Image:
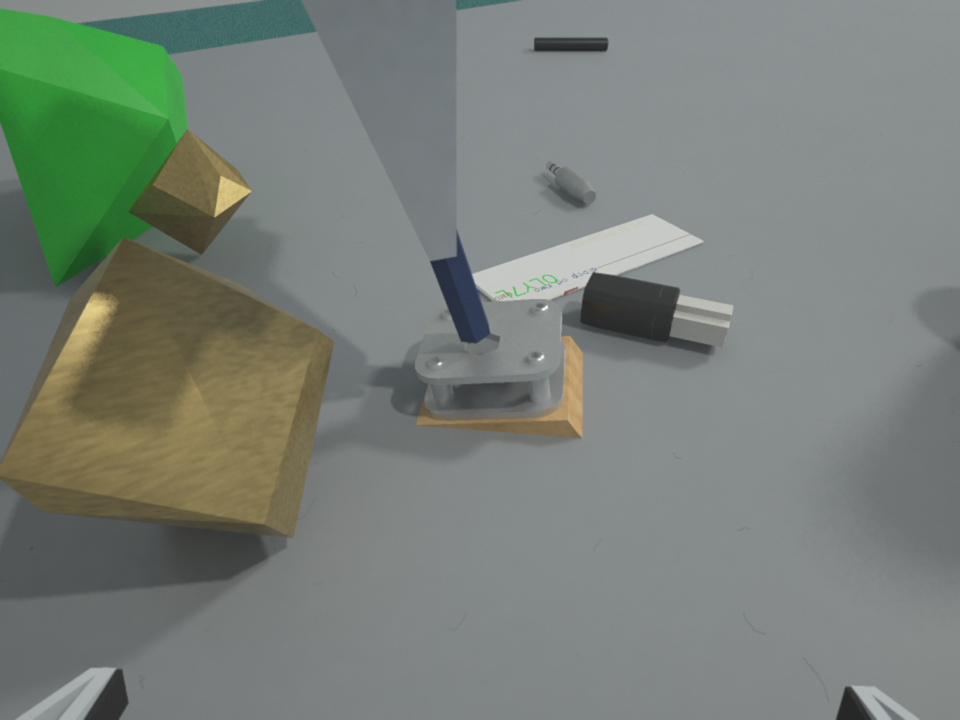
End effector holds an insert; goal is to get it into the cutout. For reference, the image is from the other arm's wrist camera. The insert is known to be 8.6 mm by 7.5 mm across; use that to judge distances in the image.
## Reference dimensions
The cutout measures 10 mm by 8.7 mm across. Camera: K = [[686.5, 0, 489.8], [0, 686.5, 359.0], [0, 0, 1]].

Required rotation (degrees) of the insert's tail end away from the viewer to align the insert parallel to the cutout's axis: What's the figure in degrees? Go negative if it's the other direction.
8

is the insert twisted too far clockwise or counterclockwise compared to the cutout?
counterclockwise

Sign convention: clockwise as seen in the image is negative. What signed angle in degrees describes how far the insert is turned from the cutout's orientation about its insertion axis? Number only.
12

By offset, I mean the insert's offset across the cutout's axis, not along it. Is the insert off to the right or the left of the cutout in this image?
The left

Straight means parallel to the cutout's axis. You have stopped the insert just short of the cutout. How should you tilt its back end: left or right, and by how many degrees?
Right, 7°
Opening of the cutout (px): [481, 343]
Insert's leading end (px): [474, 331]
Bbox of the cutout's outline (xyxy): [463, 332, 500, 354]
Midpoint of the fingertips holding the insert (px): [441, 240]
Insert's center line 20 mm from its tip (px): [451, 268]
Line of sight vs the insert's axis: 49°
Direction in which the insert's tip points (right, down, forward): [0.24, 0.68, 0.69]
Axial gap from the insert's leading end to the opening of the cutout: 3.5 mm
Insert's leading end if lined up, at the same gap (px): [479, 331]
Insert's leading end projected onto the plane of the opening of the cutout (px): [476, 343]
